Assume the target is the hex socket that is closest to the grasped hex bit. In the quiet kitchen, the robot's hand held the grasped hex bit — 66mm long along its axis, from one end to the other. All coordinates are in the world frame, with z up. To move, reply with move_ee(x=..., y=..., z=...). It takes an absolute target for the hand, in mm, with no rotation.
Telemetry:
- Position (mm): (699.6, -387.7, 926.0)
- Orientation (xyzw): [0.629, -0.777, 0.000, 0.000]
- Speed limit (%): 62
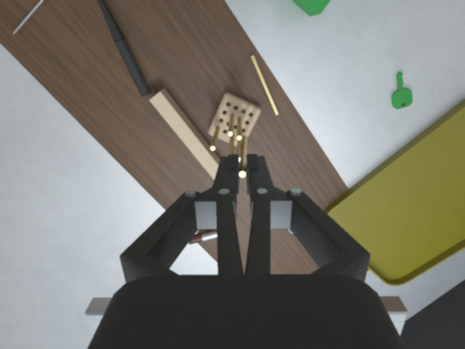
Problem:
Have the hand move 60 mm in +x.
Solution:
move_ee(x=759.6, y=-387.7, z=926.0)
